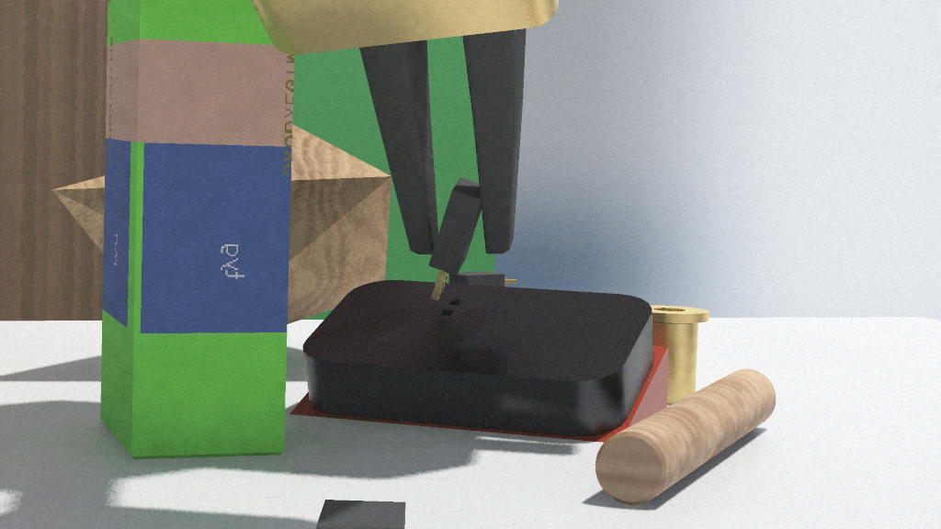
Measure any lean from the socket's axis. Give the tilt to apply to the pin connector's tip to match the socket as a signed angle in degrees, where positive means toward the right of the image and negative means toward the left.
+21°

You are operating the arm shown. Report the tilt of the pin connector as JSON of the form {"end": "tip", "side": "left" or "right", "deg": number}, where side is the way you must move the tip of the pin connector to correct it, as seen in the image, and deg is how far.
{"end": "tip", "side": "right", "deg": 21}

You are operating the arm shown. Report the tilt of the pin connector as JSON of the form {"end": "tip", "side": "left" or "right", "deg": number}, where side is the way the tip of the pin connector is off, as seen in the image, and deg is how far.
{"end": "tip", "side": "left", "deg": 21}

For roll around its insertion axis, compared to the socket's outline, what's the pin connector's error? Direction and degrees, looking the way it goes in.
Counterclockwise 9°

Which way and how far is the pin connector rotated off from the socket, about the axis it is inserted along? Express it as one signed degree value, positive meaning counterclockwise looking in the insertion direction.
+9°

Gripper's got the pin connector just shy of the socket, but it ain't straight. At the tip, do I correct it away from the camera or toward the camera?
Away

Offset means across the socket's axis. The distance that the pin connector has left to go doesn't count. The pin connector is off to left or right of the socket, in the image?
Left
